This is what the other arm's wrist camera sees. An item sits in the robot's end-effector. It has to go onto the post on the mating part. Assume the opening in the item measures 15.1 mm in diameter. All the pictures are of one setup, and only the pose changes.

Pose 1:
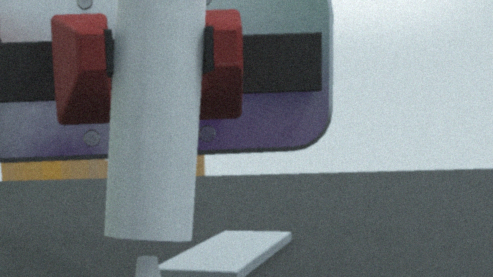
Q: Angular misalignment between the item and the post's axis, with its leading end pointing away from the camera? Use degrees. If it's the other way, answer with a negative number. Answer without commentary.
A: -5

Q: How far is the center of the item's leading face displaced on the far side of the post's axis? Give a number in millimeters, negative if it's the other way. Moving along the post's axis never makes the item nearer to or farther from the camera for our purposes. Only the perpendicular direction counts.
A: 0.3

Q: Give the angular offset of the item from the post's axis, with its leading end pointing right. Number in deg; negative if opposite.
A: -6

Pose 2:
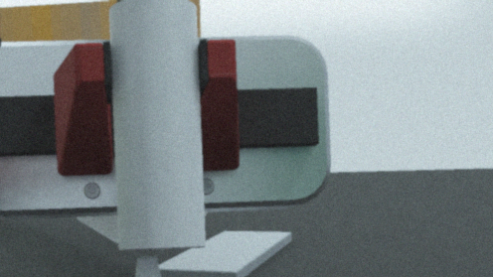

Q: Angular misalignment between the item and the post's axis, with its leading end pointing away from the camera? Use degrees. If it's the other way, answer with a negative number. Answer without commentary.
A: -10

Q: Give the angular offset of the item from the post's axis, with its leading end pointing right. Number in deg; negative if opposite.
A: 0

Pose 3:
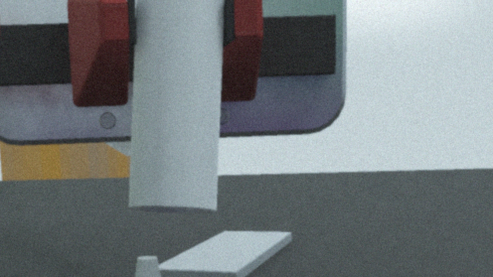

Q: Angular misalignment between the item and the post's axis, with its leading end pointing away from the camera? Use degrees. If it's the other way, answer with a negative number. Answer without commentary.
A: -10

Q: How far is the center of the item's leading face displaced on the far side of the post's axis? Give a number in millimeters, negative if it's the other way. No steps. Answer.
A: -0.2

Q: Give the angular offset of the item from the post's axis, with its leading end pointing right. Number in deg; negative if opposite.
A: -4

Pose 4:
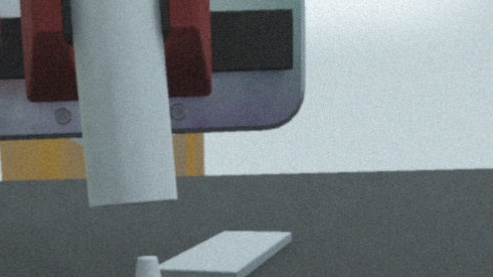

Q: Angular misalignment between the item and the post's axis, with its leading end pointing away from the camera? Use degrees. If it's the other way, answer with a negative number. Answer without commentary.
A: -7

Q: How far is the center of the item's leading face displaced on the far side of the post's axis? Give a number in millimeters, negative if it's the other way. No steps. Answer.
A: -0.5

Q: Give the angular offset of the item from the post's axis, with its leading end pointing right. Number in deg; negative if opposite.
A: 3

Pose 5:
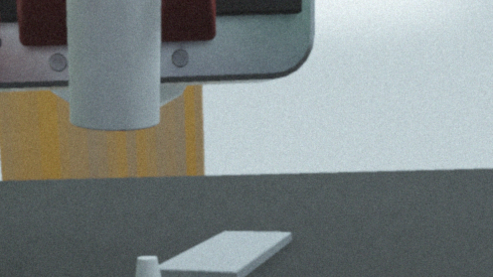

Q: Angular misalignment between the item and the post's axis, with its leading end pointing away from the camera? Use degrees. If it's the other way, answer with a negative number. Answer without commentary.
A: 11

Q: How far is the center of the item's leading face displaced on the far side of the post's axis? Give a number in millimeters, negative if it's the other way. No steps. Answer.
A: 1.2

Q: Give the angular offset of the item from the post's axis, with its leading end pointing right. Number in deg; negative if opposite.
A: -3

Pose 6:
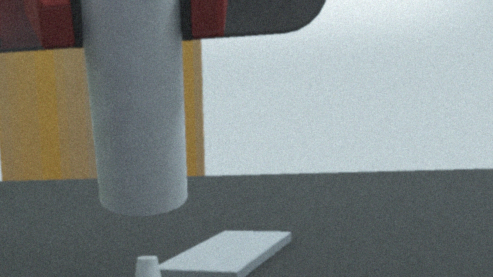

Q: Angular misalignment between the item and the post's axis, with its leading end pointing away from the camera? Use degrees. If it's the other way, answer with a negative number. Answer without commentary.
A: 21

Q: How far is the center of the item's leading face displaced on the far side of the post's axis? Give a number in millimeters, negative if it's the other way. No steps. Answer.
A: 1.6

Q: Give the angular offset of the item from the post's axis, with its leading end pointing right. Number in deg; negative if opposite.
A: 1

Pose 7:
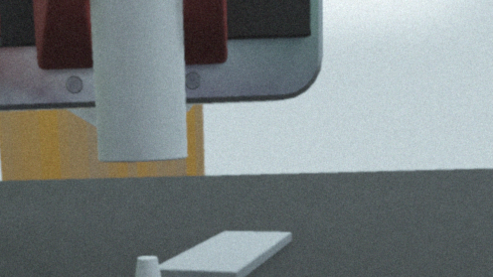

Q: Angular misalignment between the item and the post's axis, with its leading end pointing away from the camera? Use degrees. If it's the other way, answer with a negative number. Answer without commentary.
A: 0

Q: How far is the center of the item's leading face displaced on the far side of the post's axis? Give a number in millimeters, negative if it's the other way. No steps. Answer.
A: 0.0

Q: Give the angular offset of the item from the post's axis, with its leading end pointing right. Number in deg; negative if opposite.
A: 0

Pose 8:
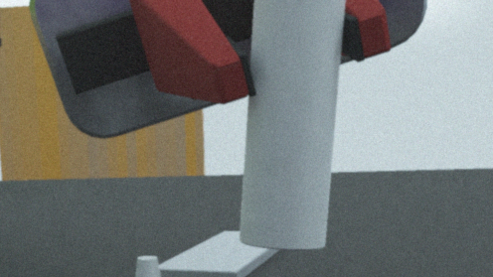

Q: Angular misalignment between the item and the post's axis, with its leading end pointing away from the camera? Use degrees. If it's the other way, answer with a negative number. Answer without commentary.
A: -1

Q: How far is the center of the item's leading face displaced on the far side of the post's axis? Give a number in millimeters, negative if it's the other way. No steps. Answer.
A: 4.8

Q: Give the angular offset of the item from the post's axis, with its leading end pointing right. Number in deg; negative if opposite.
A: -5
